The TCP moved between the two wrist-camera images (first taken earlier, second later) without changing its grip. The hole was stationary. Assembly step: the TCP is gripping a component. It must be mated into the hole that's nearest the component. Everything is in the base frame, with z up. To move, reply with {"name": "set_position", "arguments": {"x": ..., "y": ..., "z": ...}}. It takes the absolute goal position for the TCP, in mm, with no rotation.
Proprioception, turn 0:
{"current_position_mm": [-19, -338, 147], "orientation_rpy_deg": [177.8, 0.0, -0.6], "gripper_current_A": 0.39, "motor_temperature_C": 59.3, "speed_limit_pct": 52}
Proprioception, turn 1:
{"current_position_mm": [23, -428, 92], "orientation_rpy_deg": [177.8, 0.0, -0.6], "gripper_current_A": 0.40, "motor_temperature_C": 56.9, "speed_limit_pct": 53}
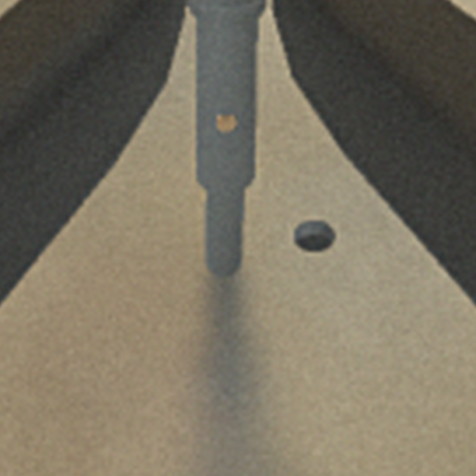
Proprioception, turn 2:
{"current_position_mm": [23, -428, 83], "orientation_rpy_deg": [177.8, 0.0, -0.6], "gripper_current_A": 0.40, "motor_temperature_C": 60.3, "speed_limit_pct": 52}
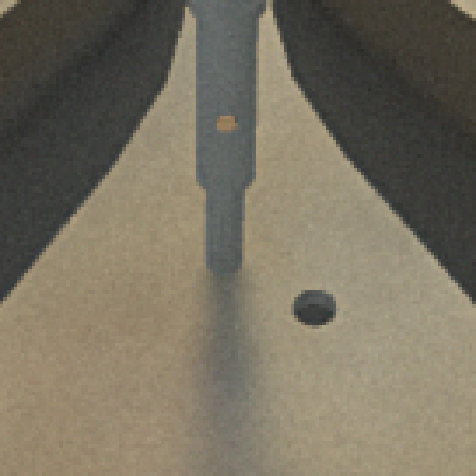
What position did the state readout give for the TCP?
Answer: [23, -428, 83]
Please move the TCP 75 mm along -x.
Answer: {"name": "set_position", "arguments": {"x": -52, "y": -428, "z": 83}}
